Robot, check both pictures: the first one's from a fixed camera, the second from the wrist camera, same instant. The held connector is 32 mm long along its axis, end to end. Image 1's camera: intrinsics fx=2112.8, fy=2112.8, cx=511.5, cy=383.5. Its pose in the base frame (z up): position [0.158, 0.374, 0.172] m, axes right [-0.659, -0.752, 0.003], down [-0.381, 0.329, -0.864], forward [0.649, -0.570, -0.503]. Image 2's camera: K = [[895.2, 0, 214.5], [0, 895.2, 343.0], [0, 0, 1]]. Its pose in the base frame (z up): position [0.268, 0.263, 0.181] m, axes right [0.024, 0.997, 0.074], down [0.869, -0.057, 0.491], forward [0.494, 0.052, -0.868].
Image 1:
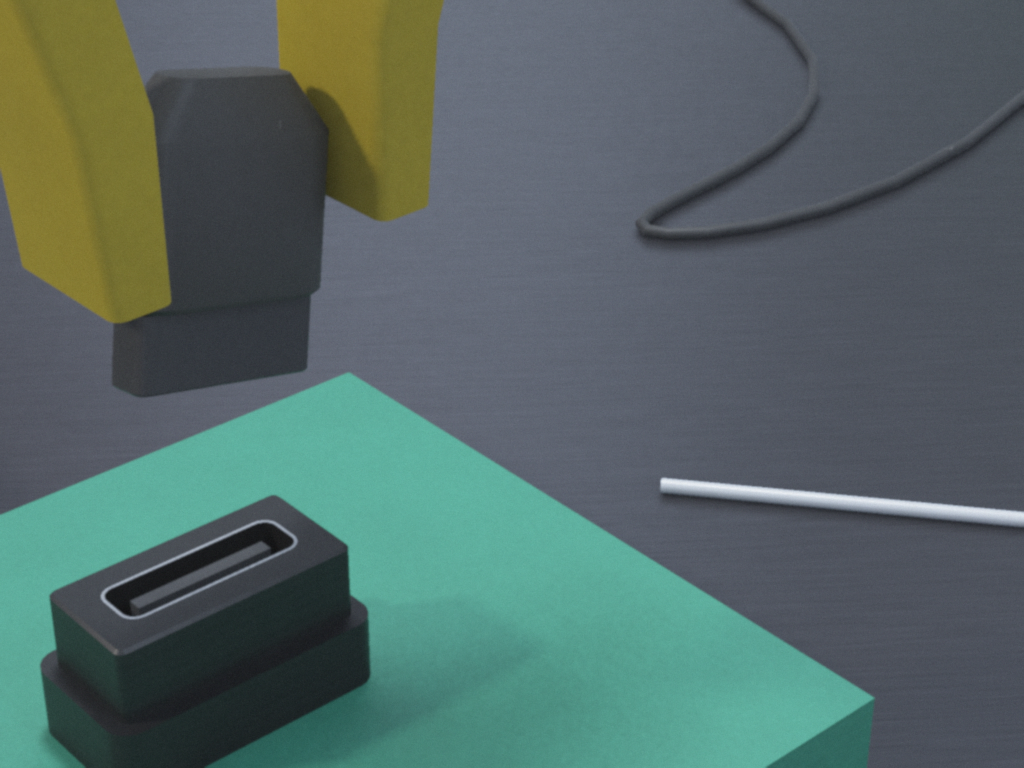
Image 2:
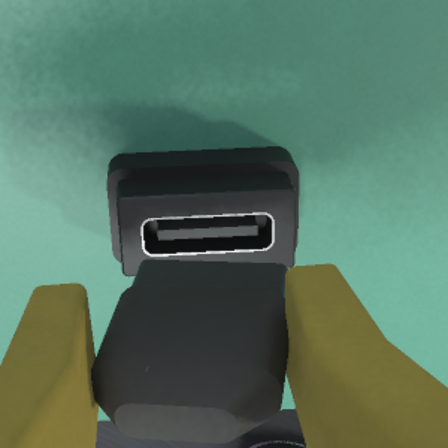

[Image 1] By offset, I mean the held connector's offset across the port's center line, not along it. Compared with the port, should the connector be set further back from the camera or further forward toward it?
Further back

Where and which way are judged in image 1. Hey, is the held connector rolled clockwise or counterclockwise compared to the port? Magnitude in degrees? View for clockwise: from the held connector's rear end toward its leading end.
counterclockwise, 1°

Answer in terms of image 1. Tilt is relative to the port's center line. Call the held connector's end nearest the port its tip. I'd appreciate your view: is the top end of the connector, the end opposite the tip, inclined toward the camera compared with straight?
No
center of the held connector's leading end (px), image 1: (211,377)
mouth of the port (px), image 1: (201,568)
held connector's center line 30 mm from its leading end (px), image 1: (223,96)
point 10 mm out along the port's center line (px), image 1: (194,494)
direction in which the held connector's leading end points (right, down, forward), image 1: [-0.08, 0.96, 0.28]
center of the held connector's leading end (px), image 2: (214,277)
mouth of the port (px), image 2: (208,234)
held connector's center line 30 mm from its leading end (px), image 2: (179,410)
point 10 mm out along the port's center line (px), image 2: (212,257)
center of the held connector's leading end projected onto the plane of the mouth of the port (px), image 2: (203,212)
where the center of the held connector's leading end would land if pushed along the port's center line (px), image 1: (227,581)
